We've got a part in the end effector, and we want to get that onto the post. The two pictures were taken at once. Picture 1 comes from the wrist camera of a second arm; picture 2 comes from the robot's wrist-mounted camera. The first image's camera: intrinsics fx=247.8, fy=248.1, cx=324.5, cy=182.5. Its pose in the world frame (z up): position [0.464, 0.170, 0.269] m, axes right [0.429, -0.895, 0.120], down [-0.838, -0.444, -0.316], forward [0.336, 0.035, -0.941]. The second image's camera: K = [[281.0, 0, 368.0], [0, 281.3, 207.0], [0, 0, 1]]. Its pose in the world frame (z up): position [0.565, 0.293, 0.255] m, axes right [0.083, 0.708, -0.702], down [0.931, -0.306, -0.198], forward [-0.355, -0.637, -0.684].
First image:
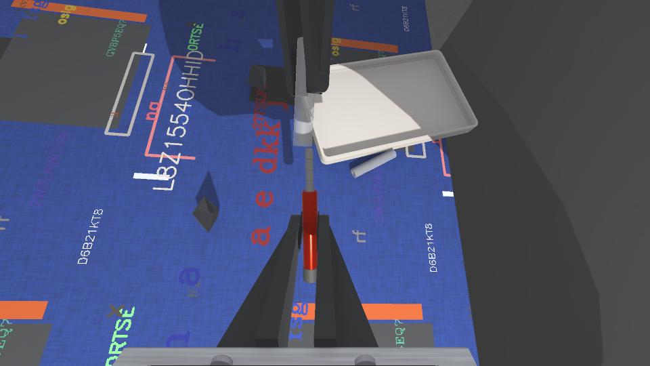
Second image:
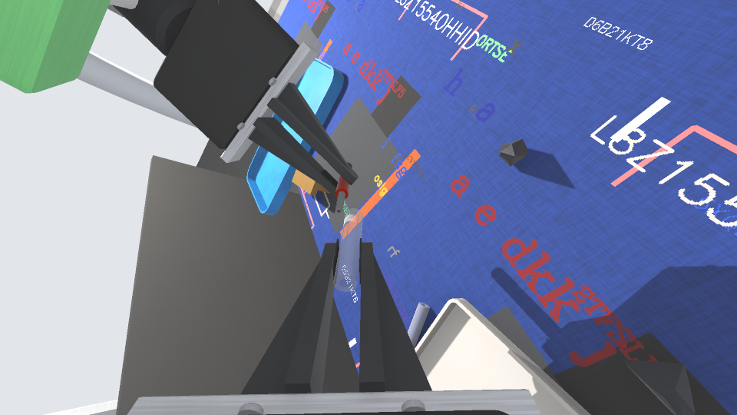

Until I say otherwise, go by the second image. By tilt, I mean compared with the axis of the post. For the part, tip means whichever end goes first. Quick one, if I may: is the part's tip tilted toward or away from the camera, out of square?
Toward
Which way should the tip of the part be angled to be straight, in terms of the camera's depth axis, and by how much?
Away from the camera, 3.8°
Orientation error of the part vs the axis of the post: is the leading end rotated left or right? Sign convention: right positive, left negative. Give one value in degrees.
1.3
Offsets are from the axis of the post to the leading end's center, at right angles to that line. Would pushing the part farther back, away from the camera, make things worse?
Yes
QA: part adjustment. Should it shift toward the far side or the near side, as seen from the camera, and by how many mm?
Near side, 1.1 mm
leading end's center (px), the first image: [302, 146]
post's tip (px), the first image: [309, 148]
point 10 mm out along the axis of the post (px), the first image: [308, 126]
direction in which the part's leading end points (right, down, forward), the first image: [-0.07, 0.98, 0.19]
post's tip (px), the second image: [338, 211]
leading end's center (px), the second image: [354, 215]
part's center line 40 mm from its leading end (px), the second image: [347, 268]
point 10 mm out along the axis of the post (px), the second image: [337, 220]
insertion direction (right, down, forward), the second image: [-0.01, -0.46, 0.89]
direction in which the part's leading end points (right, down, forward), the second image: [0.02, -0.52, 0.85]
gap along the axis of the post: 0.5 mm
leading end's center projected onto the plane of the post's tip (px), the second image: [354, 214]
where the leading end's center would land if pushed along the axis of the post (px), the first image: [302, 146]
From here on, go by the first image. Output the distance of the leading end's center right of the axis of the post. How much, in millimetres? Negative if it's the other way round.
-3.2
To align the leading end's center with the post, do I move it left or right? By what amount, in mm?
right, 3.2 mm
